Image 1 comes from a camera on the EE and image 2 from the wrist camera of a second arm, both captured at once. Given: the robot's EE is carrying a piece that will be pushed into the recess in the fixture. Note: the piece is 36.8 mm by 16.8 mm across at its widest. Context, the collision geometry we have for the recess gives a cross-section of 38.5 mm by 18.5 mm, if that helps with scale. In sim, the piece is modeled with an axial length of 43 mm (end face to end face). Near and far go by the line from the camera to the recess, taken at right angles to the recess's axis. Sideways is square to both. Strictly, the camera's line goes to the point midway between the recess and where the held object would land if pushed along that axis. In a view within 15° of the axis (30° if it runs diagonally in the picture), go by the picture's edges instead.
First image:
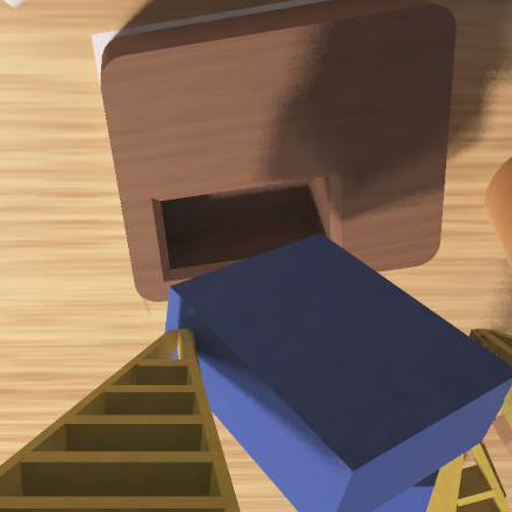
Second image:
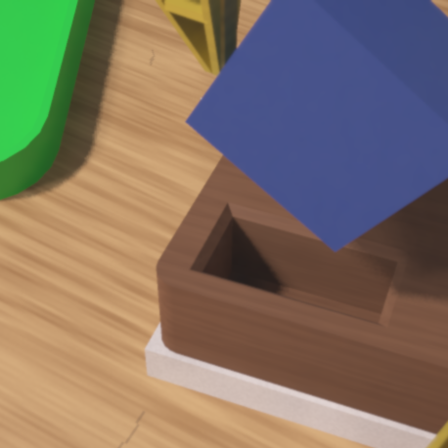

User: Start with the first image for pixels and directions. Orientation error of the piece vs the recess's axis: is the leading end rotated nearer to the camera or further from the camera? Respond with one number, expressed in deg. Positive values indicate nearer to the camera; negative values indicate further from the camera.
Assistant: 20

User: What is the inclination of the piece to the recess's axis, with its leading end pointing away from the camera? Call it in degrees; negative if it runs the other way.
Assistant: -20

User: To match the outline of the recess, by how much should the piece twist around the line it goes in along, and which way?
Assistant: Anticlockwise, 9°.

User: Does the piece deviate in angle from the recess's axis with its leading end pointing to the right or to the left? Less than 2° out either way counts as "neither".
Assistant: Left
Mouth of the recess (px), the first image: (248, 228)
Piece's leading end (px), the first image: (243, 291)
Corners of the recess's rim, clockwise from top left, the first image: (161, 204), (332, 179), (333, 250), (171, 273)
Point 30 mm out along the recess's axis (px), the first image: (278, 298)
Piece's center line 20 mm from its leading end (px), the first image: (317, 357)
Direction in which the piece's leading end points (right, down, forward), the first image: [-0.50, -0.51, 0.71]
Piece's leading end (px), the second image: (283, 159)
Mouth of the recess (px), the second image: (302, 260)
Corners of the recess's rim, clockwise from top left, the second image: (232, 209), (399, 255), (379, 317), (201, 265)
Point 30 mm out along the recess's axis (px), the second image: (315, 150)
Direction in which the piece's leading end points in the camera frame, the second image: [-0.43, 0.31, 0.85]
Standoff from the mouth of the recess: 26.0 mm
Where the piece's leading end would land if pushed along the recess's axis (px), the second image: (275, 253)
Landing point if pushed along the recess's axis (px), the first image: (223, 232)
